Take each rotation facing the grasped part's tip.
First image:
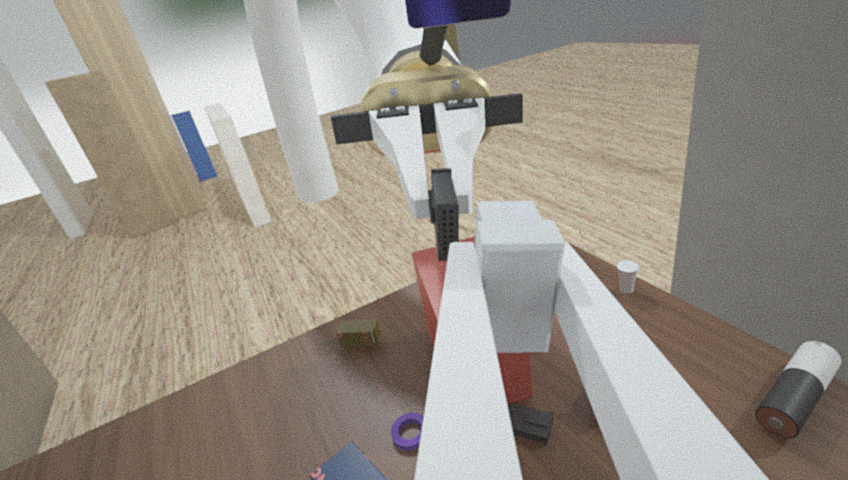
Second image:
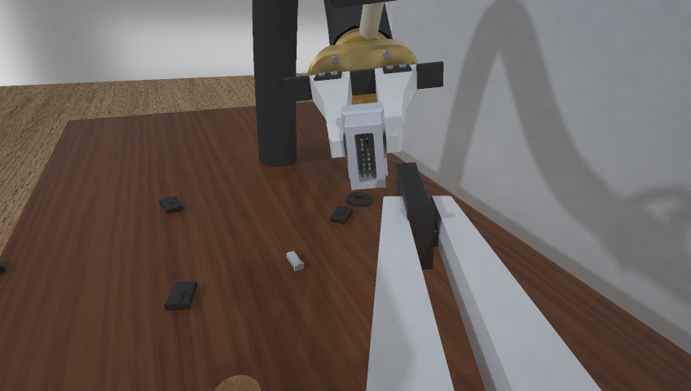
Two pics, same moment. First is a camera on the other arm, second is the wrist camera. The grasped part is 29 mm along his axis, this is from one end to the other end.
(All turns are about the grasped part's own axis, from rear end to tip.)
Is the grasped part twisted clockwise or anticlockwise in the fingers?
Clockwise
